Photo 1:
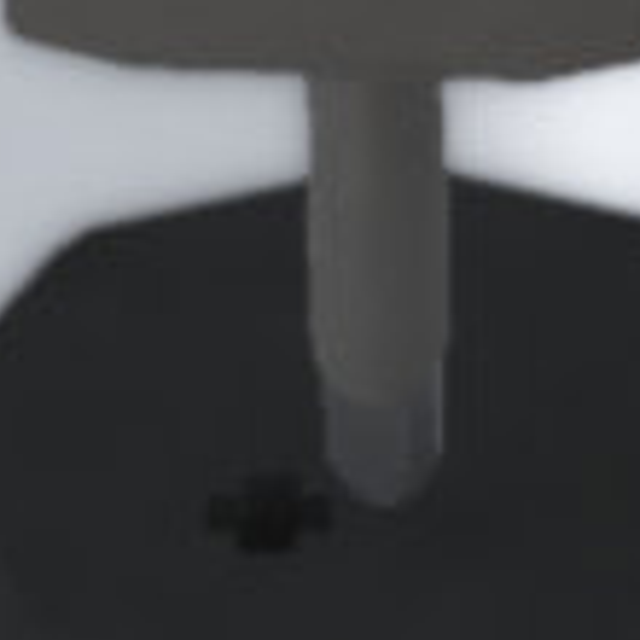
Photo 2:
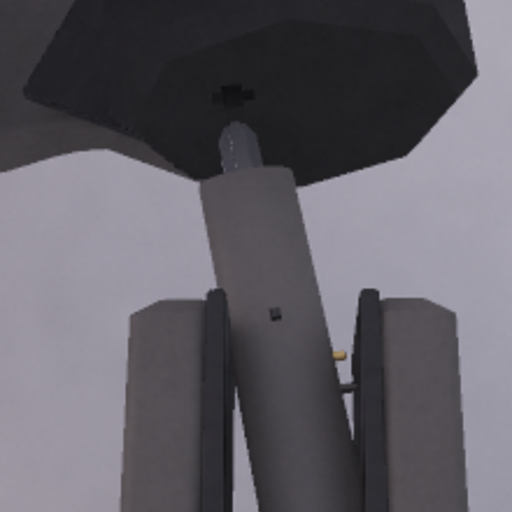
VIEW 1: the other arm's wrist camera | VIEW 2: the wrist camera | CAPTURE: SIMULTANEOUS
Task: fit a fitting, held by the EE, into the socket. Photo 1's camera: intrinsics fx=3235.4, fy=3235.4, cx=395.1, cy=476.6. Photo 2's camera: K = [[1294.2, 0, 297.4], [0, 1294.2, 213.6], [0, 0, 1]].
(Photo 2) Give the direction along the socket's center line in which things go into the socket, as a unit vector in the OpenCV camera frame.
[-0.10, -0.89, 0.44]
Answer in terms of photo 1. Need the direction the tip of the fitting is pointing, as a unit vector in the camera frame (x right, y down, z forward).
[0.02, 0.85, 0.53]
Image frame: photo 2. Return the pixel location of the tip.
[234, 127]
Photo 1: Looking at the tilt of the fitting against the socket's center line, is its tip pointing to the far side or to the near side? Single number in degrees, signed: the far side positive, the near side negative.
-6
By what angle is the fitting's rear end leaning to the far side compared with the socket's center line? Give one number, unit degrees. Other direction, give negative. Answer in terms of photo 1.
6
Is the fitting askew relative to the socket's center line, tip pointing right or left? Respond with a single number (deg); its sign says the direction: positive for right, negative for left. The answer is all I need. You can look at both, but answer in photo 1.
1
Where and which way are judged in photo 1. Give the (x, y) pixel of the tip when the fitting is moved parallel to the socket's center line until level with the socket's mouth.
[385, 516]
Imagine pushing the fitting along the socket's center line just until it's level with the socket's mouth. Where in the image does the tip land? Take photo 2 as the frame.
[233, 117]
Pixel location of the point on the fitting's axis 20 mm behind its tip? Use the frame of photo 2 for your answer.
[275, 322]
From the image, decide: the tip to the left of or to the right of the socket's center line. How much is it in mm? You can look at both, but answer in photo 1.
Right, 3.7 mm
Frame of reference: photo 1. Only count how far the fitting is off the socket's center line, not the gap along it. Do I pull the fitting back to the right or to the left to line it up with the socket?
left
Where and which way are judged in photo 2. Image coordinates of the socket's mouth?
[233, 96]
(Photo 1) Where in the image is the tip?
[385, 490]
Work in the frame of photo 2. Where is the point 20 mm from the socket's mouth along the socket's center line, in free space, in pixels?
[251, 300]
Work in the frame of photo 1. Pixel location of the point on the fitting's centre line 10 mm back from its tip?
[378, 202]
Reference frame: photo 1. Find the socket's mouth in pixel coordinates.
[267, 512]
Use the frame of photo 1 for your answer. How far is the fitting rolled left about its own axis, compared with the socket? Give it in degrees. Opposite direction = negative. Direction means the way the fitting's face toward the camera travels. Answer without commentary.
2
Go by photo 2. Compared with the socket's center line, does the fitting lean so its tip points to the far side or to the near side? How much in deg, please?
Far side, 1 degree
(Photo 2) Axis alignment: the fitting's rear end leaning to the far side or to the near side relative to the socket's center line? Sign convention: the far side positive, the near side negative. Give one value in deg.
-1
